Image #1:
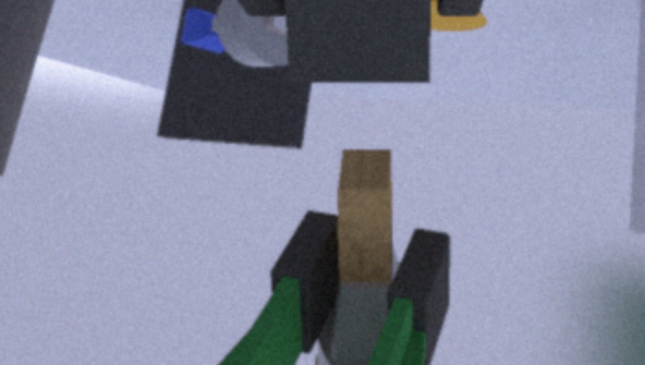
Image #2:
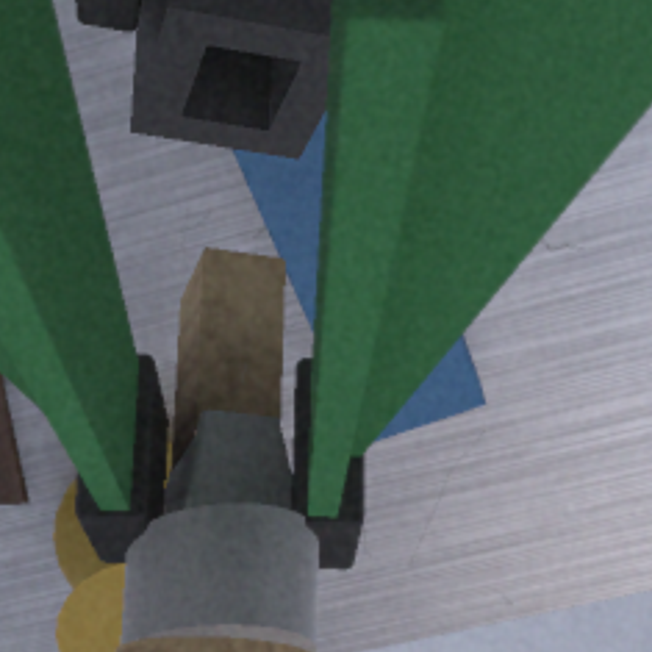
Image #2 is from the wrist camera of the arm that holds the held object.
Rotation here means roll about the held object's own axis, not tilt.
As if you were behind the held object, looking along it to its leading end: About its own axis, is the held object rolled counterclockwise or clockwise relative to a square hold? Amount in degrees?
clockwise, 15.0°
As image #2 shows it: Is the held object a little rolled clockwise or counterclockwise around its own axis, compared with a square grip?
clockwise
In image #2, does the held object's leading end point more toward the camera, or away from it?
away
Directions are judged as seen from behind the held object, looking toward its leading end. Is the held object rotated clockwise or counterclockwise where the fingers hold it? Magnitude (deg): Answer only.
clockwise, 15.0°
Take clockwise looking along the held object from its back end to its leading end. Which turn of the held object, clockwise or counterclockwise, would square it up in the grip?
counterclockwise
